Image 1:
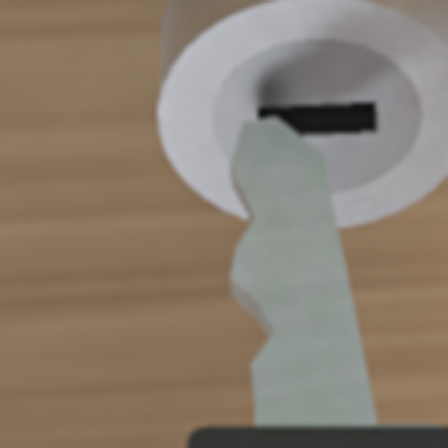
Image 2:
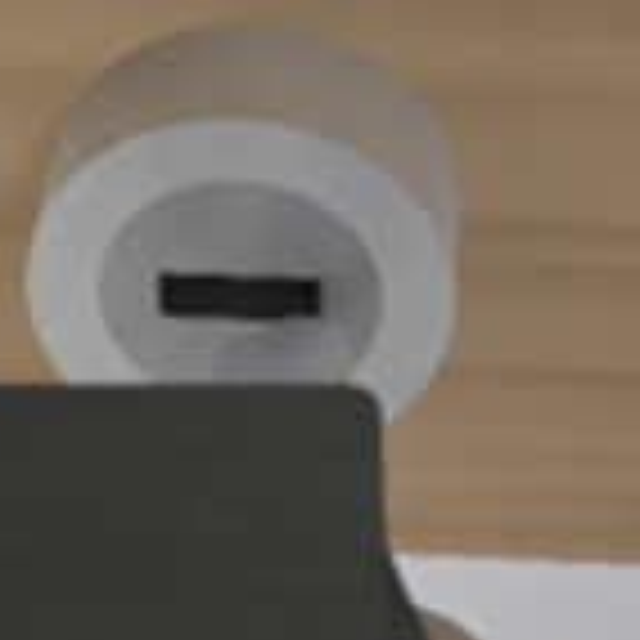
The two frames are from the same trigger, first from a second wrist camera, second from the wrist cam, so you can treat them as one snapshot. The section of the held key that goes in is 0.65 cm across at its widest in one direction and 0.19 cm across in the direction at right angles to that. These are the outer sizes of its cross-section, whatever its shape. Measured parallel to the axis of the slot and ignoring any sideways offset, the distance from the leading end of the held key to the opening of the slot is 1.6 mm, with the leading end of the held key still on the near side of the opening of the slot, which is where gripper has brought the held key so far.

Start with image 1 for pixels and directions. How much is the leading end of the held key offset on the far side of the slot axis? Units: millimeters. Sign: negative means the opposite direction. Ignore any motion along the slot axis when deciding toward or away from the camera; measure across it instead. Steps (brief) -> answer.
Image 1: leading end at (259, 129), slot at (317, 119)
Image 2: leading end at (314, 339), slot at (239, 297)
Let g be the gap along the axis, d the offset away from image 1's camera, and s the offset to the right in image 1
s ≈ -3.4 mm
In image 1 it looks 0.4 mm out along the axis: 0.67 g + 0.74 d + 0.02 s = 0.4
In image 2 it looks 1.3 mm out along the axis: 0.61 g - 0.79 d + 0.07 s = 1.3
Solving: g = 1.5 mm, d = -0.8 mm
Answer: -0.8
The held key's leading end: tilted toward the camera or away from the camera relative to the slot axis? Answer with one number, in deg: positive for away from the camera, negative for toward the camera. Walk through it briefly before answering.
Leading end at (259, 129)
10 mm back along its center line: (285, 274)
If it were straight, that would be at (261, 254)
The difference has a component of 23.8 px away from the camera
At about 12.55 px/mm, that's 23.8 / 12.55 = 1.9 mm
Its tail end leans asin(1.9 / 10) = 11° that way, so its leading end points toward the camera
Answer: -11
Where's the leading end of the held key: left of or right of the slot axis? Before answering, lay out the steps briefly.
Leading end at (259, 129), slot at (317, 119)
Gap along the axis ≈ 1.6 mm
Pushed straight in, it lands at (259, 111)
Its miss has a component of 57.4 px left
Scale that way ≈ 16.96 px/mm
Offset = 57.4 / 16.96 = 3.4 mm
Answer: Left
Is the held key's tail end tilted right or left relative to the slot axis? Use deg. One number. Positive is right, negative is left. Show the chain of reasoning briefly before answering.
Leading end at (259, 129)
10 mm back along its center line: (285, 274)
If it were straight, that would be at (261, 254)
The difference has a component of 23.3 px right
At about 18.33 px/mm, that's 23.3 / 18.33 = 1.3 mm
Its tail end leans asin(1.3 / 10) = 7° that way, so its leading end points left
Answer: +7
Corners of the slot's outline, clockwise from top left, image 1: (255, 106), (376, 100), (377, 132), (258, 138)
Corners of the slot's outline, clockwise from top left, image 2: (157, 270), (321, 276), (321, 323), (159, 317)
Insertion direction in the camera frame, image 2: [0.07, -0.50, 0.87]
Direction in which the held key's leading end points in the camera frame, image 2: [0.19, -0.31, 0.93]
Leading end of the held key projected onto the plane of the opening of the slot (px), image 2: (316, 316)
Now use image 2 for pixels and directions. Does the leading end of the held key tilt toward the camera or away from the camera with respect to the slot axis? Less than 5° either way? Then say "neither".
Away
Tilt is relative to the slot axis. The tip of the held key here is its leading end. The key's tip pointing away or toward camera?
away
